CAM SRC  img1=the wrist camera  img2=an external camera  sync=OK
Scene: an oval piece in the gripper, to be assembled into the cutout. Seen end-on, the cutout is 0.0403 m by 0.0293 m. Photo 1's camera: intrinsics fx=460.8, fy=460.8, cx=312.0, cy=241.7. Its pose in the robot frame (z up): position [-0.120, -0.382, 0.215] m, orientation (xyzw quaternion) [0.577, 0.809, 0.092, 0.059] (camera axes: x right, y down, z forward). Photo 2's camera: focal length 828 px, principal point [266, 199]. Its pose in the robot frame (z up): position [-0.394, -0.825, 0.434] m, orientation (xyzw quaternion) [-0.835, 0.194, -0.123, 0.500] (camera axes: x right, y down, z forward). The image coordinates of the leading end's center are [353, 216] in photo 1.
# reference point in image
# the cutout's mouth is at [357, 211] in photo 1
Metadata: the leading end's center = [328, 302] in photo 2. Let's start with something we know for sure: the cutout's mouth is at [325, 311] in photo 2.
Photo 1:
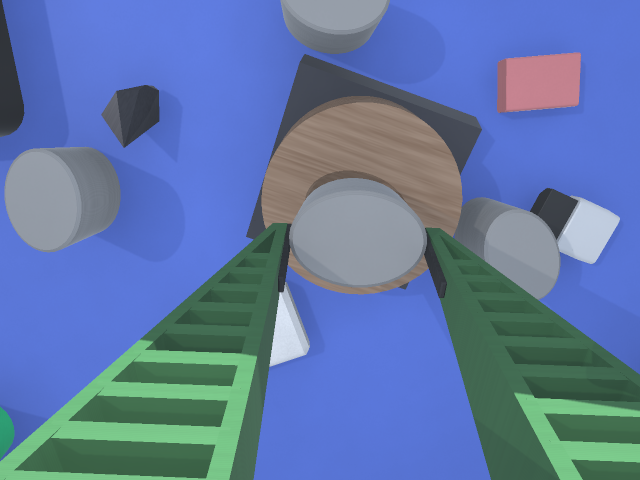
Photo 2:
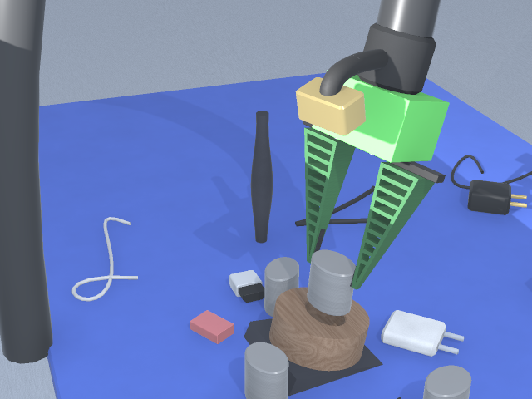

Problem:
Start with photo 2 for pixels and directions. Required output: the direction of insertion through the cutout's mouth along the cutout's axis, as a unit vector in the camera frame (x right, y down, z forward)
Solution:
[-0.17, 0.90, 0.39]

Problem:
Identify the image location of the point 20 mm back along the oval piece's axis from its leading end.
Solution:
[331, 282]

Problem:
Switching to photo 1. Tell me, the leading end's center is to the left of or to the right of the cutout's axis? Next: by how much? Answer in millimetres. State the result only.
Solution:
1.5 mm left

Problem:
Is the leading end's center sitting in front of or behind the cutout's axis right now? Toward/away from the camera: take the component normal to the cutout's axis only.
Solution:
In front

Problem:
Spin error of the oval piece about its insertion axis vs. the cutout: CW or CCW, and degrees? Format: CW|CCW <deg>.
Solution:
CCW 17

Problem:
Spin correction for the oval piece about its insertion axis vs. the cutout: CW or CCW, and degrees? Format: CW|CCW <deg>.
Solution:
CW 17

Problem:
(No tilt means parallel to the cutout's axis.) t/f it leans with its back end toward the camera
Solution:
true

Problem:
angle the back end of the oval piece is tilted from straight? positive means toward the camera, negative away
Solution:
+9°

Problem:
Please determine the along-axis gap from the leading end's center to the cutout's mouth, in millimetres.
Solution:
9.7

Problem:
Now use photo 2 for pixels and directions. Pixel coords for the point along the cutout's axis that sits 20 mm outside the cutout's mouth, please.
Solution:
[330, 290]

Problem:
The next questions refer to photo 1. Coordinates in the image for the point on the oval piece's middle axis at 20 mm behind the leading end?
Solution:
[355, 227]

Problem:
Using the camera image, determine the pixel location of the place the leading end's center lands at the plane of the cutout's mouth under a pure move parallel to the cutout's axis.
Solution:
[353, 208]

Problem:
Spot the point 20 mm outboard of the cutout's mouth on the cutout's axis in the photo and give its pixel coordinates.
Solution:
[359, 229]

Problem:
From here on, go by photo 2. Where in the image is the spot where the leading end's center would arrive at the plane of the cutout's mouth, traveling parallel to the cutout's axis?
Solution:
[326, 313]

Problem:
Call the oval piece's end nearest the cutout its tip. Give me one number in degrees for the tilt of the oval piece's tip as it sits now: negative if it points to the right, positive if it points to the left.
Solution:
-4°
